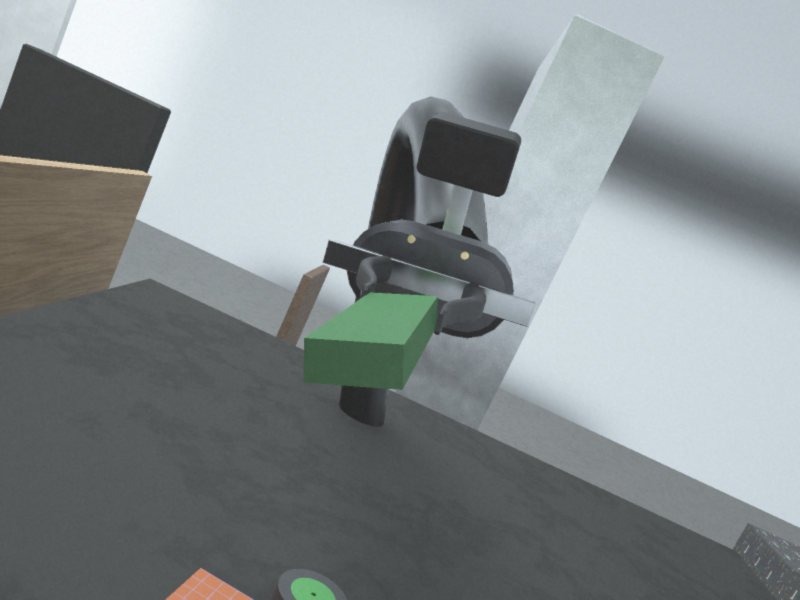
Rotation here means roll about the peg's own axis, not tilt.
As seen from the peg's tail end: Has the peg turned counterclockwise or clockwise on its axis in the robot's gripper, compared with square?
Clockwise
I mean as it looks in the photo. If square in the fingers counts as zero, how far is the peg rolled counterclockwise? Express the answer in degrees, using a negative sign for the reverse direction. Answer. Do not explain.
+14
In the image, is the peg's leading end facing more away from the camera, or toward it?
Toward
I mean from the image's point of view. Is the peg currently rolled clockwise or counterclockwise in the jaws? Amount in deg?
Counterclockwise, 14°
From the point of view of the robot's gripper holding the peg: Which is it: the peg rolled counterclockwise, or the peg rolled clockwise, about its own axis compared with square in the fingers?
Clockwise
